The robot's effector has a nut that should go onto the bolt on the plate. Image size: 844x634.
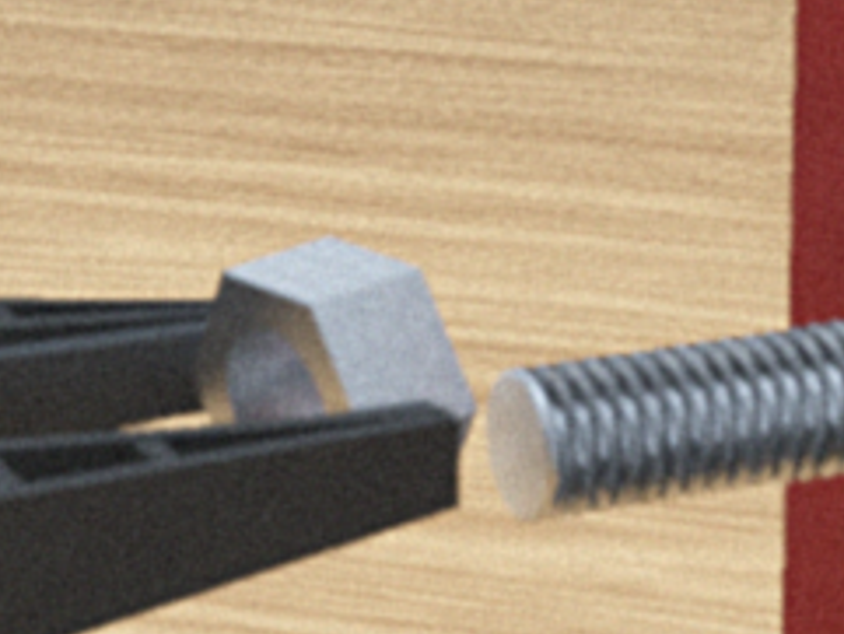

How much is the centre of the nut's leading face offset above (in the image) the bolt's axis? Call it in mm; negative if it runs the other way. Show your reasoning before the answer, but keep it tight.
Leading end at [388, 373], bolt at [515, 446]
Gap along the axis ≈ 7.0 mm
Pushed straight on, it lands at [474, 360]
Its miss has a component of 91.1 px up in the image
Scale that way ≈ 13.42 px/mm
Offset = 91.1 / 13.42 = 6.8 mm
=> 6.8
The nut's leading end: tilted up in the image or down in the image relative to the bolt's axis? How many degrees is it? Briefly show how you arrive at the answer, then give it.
Leading end at [388, 373]
10 mm back along its center line: [280, 410]
If it were straight, that would be at [263, 390]
The difference has a component of 22.4 px down in the image
At about 13.66 px/mm, that's 22.4 / 13.66 = 1.6 mm
Its rear end leans asin(1.6 / 10) = 9° that way, so its leading end points up in the image
=> 9° up
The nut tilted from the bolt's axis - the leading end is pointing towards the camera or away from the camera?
Away
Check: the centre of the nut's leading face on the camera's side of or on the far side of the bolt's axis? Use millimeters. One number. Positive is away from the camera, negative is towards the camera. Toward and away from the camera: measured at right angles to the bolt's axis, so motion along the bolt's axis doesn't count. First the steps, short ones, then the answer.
Leading end at [388, 373], bolt at [515, 446]
Gap along the axis ≈ 7.0 mm
Pushed straight on, it lands at [474, 360]
Its miss has a component of 28.6 px away from the camera
Scale that way ≈ 5.29 px/mm
Offset = 28.6 / 5.29 = 5.4 mm
=> 5.4
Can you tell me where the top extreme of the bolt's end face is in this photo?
[504, 370]
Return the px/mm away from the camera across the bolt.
5.4
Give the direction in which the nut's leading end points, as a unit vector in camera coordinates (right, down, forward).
[0.77, -0.28, 0.58]
